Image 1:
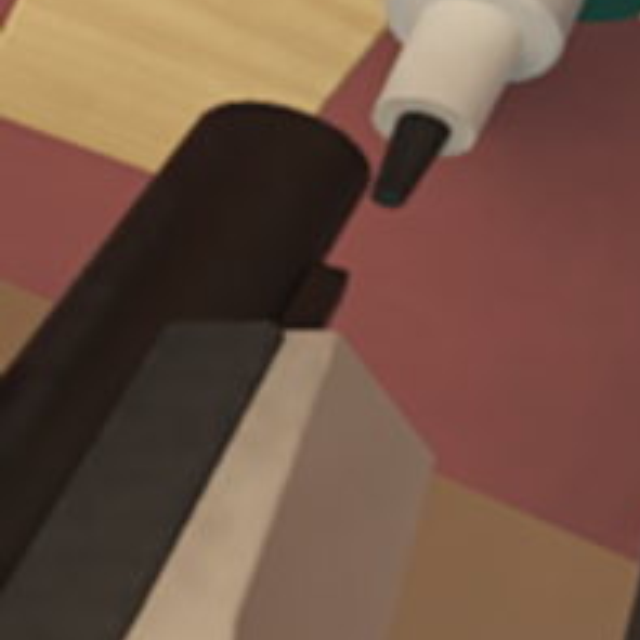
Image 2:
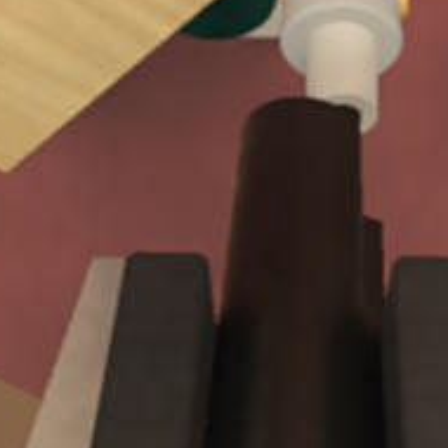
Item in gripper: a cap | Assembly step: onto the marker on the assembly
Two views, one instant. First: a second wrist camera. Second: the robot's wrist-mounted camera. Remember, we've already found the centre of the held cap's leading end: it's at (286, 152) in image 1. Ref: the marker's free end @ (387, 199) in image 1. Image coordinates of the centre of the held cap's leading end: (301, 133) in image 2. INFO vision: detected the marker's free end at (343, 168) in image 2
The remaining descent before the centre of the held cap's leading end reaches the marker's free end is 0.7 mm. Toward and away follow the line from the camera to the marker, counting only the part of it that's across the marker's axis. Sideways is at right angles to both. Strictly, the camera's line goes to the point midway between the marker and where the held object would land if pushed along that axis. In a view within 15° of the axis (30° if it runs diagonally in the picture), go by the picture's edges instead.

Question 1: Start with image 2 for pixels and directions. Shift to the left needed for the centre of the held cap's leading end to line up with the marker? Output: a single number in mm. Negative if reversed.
-4.7

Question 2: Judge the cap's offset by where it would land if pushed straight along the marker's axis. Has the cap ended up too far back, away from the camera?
No

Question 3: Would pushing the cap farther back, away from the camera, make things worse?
No

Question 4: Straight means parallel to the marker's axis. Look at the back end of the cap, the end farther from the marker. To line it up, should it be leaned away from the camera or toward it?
Away

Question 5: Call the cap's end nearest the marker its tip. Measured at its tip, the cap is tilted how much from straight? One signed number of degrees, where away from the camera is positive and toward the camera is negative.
+2°

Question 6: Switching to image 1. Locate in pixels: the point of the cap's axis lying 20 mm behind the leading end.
(122, 396)

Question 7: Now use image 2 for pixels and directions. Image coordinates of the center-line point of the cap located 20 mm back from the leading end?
(292, 311)

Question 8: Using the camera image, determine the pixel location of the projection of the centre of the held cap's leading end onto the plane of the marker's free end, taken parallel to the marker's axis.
(301, 128)

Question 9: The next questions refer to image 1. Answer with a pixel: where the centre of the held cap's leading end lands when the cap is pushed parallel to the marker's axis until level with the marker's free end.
(291, 144)
